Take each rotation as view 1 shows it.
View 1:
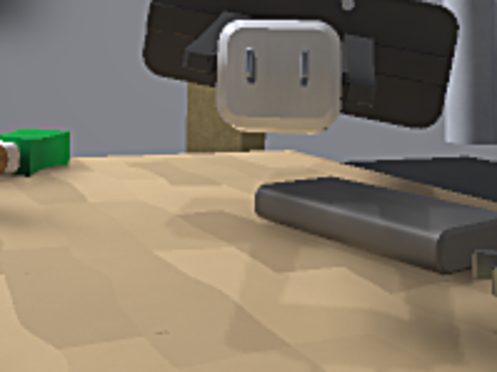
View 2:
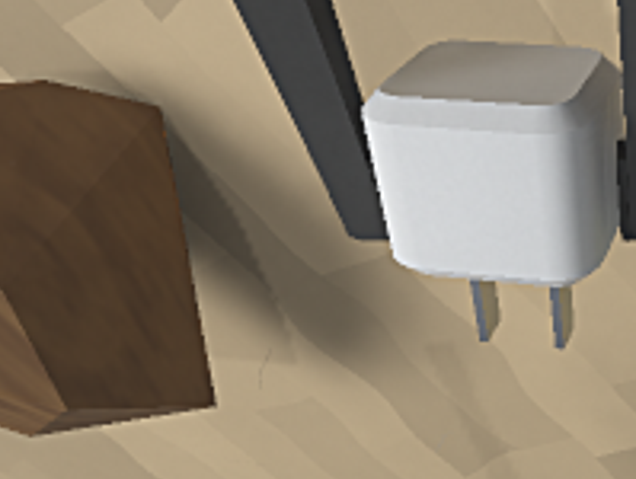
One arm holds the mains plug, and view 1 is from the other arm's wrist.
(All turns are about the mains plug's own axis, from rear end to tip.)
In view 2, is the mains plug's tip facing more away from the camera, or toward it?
away
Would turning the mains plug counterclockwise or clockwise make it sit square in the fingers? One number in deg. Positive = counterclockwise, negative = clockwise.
-10
